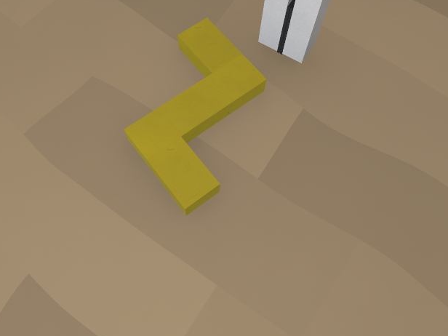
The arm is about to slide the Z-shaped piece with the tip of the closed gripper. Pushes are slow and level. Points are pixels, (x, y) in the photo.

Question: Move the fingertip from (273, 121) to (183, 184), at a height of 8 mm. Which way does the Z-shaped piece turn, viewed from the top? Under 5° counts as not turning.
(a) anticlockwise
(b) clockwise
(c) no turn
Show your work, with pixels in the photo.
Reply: In the photo, it goes mostly left.
The center of mass is at (197, 109).
The push's line passes below the center of mass.
Pushing left, below the center of mass, turns it clockwise.
Answer: b
